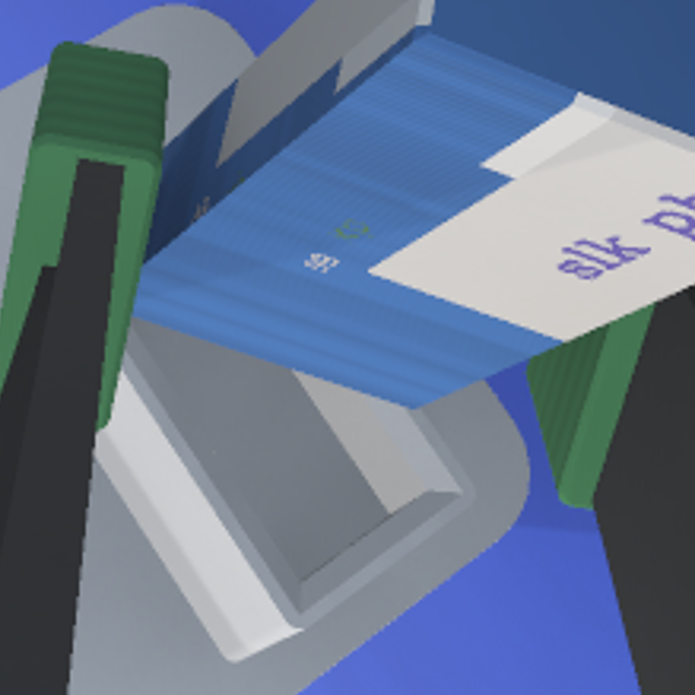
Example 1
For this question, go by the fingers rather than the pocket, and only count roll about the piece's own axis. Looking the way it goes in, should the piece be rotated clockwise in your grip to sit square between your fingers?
No
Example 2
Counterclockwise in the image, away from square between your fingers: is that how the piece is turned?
No
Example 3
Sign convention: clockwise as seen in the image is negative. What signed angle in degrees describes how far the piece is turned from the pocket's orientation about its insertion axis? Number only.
42
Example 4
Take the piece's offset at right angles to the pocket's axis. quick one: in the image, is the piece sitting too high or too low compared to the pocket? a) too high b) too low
a
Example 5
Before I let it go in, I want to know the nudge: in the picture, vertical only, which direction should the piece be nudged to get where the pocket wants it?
Down
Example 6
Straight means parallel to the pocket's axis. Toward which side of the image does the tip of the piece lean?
Left
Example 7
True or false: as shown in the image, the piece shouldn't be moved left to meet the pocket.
True
